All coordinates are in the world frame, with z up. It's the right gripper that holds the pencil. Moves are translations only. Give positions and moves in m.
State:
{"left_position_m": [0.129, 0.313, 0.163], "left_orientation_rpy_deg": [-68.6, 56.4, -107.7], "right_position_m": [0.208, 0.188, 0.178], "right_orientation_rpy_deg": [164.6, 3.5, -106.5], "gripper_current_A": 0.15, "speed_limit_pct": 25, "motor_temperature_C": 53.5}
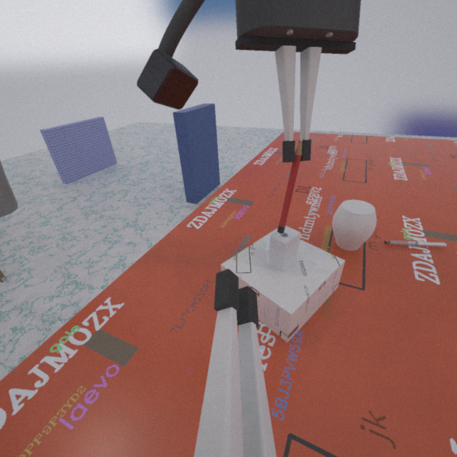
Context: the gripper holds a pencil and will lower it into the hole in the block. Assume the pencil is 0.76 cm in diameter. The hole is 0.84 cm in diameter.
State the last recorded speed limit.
25%
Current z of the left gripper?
0.163
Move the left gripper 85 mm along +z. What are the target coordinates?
[0.129, 0.313, 0.248]
